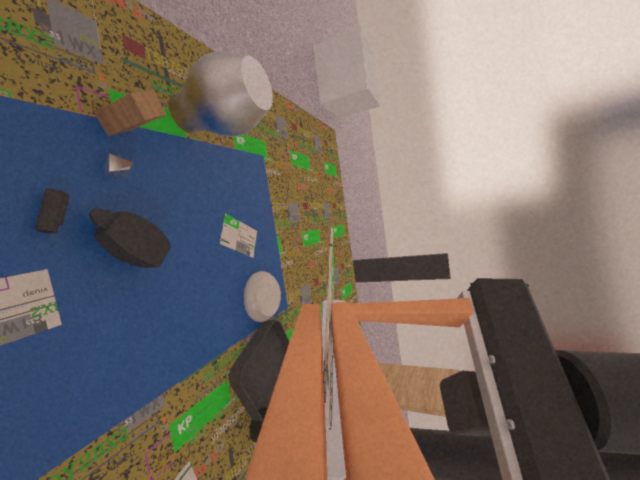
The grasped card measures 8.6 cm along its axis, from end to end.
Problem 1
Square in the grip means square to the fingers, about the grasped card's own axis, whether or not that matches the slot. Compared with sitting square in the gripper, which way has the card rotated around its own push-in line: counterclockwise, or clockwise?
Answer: It has rotated clockwise, by 6 degrees.
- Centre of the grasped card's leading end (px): (331, 367)
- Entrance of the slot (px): (331, 371)
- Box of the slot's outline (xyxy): [328, 325, 334, 427]
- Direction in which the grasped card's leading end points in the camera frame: [0.04, 0.60, 0.80]
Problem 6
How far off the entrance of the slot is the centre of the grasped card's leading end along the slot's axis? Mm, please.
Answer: Can't tell exactly when looking along the axis: probably 6 to 25 mm. A look from the side would help.
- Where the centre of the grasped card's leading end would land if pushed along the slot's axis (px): (331, 371)
